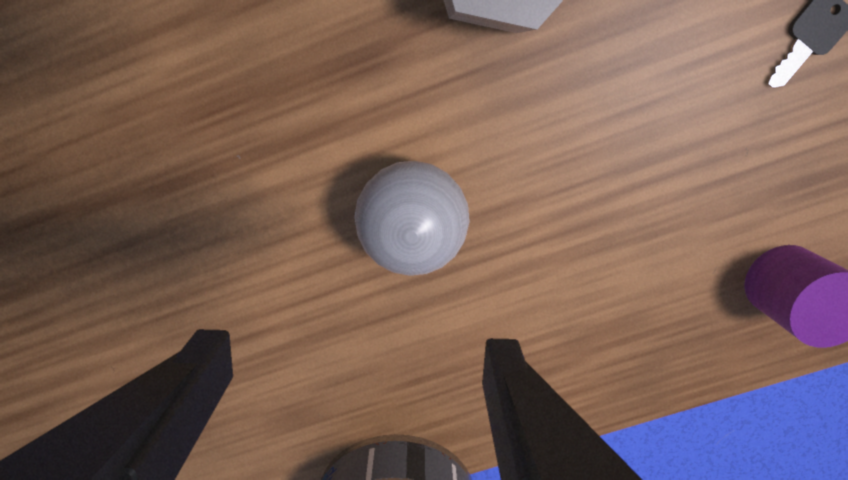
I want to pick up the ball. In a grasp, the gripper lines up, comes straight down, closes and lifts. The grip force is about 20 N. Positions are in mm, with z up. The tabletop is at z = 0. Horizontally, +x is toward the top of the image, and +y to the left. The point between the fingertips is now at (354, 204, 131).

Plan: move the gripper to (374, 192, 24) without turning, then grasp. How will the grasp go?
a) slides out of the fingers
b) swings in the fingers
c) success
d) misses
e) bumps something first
a

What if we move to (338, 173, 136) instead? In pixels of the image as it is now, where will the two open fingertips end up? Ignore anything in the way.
(380, 435) and (627, 442)

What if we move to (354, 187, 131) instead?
(312, 353) and (562, 361)
